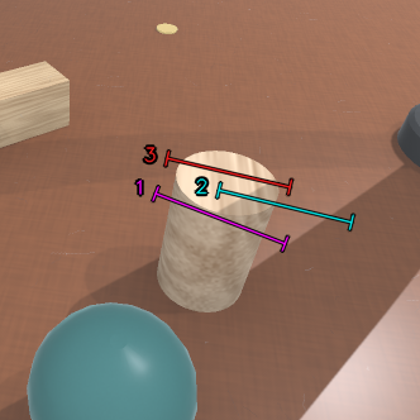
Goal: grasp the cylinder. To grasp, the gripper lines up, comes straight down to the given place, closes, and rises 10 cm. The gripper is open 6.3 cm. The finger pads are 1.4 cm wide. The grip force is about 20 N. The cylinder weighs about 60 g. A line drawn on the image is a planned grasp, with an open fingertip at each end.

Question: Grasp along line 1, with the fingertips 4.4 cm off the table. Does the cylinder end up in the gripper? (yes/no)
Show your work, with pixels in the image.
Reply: Open fingertips: (155, 193) and (284, 243)
Way in: clear.
The fingers overlap it by 2.1 cm from their tips.
Width at the pads: 4.3 cm
Once gripped, the pads press on it head-on.
Weight: about 60 g
Center of mass: (211, 233), 0.1 cm horizontally from the middle of where it's gripped
The pads can hold that.
Answer: yes
